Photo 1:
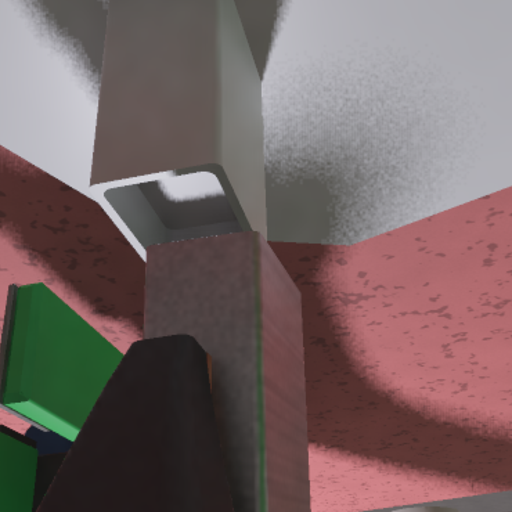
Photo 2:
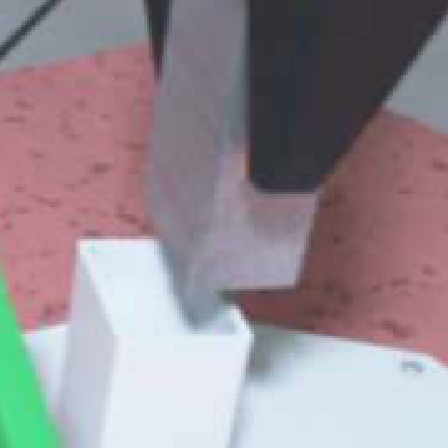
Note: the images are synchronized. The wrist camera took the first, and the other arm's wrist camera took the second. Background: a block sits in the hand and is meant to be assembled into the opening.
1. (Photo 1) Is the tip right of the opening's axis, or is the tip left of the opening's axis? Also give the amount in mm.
6.5 mm right
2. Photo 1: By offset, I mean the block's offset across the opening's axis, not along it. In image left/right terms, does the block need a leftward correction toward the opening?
Yes
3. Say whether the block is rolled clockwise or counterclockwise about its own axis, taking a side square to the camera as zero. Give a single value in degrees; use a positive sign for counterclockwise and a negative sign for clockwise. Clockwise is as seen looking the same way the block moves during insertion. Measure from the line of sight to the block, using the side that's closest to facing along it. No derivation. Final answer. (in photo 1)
+18
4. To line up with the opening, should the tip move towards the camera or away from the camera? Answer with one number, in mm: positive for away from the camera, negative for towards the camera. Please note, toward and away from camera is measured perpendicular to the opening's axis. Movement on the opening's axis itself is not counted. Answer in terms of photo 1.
+2.4
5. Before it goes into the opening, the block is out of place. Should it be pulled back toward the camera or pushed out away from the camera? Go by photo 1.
Pushed out
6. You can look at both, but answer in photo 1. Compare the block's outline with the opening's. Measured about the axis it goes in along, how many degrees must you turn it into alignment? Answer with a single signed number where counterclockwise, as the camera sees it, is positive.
-2 degrees
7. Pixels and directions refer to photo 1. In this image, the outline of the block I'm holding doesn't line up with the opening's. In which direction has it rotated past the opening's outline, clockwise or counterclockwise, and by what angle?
Counterclockwise, 2°.
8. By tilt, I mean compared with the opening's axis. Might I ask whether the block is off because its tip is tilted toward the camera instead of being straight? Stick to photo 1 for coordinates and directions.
Yes
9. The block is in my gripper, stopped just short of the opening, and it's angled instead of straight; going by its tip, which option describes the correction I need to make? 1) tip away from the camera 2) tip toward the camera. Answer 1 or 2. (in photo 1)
1
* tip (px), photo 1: [230, 272]
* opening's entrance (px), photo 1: [186, 230]
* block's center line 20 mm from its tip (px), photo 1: [231, 412]
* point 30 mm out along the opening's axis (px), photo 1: [181, 423]
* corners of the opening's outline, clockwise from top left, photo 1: [99, 190], [212, 169], [259, 264], [166, 277]
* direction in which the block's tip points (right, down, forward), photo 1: [0.00, -0.94, 0.34]
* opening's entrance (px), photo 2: [160, 287]
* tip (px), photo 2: [215, 235]
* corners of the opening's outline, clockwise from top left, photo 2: [87, 245], [190, 244], [242, 334], [126, 335]
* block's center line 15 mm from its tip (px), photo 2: [233, 148]
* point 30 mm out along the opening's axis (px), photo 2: [192, 99]
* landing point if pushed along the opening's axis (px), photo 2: [205, 286]
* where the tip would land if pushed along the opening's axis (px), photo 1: [229, 222]
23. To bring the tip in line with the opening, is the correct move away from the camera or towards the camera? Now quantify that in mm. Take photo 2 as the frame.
2.6 mm towards
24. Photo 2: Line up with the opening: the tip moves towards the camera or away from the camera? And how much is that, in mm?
2.6 mm towards
